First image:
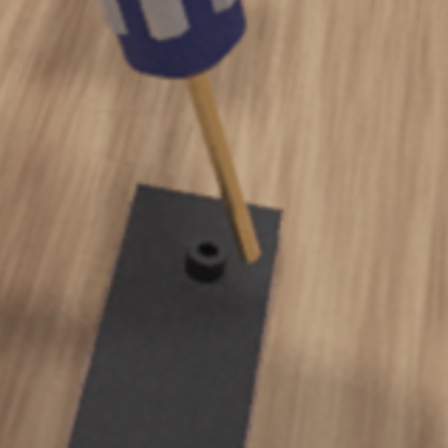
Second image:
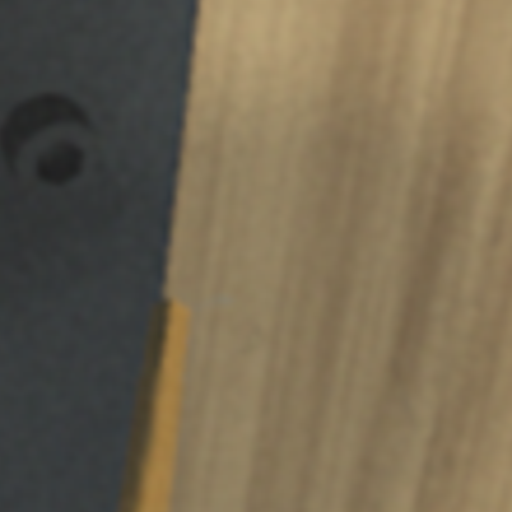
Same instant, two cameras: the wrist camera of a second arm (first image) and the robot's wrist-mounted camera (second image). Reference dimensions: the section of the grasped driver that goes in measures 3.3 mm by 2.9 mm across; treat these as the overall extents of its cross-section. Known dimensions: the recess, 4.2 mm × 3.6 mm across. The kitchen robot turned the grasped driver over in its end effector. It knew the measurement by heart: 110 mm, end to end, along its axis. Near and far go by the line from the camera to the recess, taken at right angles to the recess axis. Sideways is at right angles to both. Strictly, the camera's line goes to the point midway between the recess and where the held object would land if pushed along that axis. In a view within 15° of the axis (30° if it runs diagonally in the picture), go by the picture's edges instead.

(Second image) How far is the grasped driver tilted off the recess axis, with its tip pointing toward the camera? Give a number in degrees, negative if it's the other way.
-12
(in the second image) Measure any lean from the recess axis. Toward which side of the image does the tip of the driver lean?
Right
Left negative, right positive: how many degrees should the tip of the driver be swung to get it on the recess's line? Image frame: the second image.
-19°
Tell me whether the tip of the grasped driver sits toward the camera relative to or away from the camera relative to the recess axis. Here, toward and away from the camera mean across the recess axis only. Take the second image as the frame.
Away
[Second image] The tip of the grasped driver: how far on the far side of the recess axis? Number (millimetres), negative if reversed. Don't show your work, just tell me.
10.9
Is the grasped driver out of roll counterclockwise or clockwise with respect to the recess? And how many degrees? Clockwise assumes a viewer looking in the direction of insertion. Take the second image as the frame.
Unclear from this view: somewhere between 20° clockwise and 11° counterclockwise. I'd look again from closer, or from another side.
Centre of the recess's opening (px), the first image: (208, 249)
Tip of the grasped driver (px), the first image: (250, 256)
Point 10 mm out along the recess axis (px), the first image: (217, 209)
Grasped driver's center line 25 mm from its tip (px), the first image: (215, 141)
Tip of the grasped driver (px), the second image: (170, 315)
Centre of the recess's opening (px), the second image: (59, 163)
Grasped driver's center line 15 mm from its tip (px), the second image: (155, 425)
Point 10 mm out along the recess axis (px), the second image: (96, 228)
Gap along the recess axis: 9.3 mm
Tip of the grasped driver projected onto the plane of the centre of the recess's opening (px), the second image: (134, 253)
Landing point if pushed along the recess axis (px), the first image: (240, 293)
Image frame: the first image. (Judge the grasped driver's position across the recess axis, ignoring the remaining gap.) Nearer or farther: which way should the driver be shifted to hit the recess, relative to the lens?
Farther
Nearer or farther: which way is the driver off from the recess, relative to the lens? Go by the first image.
Nearer
